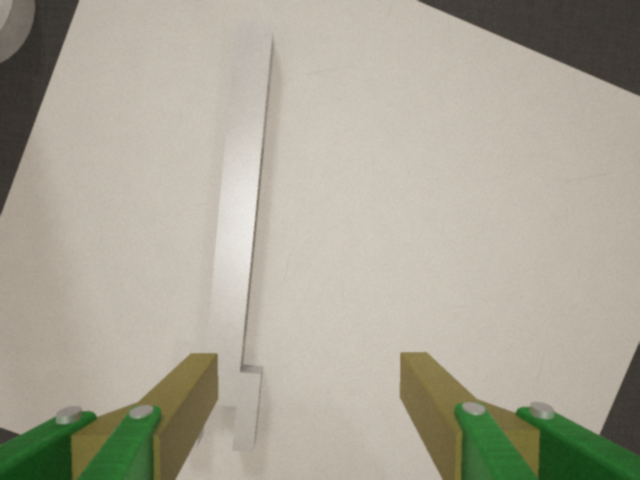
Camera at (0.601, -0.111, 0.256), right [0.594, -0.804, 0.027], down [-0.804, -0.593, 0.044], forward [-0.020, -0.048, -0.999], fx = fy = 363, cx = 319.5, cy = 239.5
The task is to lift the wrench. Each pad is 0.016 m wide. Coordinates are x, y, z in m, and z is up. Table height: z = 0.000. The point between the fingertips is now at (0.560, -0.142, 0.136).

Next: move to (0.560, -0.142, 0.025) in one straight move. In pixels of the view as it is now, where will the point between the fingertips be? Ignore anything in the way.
(309, 303)

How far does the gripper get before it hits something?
All the way

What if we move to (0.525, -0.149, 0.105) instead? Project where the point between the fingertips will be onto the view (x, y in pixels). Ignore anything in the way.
(275, 419)

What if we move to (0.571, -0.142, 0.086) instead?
(324, 312)

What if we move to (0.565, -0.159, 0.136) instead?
(360, 391)

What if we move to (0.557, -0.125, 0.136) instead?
(266, 354)
